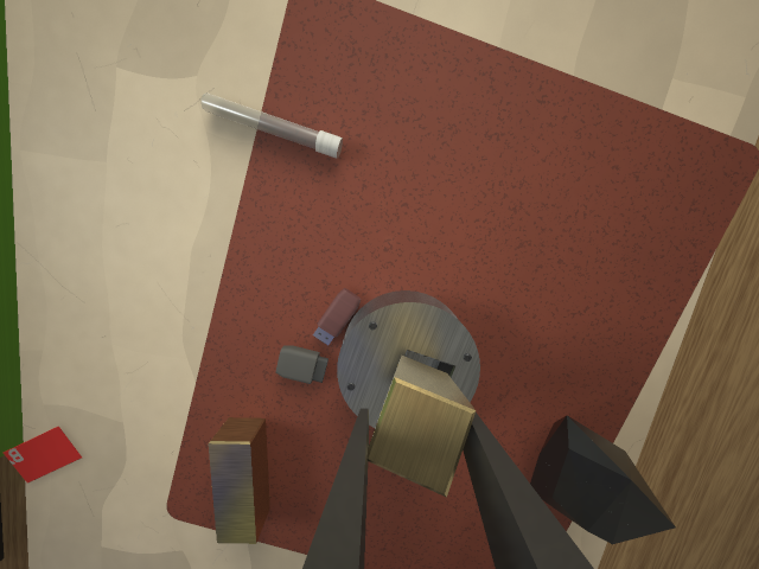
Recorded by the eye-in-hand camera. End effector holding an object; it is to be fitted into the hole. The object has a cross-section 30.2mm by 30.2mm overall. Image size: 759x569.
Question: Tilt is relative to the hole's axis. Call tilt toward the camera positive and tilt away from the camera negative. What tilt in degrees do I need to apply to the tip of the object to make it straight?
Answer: +19.2°
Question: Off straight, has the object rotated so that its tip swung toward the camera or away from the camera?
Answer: Away from the camera
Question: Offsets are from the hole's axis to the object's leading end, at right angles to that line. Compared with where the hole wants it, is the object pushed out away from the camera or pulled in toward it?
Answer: Pulled in
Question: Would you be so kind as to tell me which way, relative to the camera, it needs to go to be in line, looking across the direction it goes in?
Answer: Away from the camera
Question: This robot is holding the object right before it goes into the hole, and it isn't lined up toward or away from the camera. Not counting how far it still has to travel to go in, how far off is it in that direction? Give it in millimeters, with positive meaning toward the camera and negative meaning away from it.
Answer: +2.9 mm
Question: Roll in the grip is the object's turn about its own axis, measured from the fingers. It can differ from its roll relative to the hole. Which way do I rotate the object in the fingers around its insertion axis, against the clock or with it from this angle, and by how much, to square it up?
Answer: Against the clock, 21.0°
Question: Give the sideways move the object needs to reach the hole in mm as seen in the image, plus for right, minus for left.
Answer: +5.1 mm
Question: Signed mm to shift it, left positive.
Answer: -5.1 mm
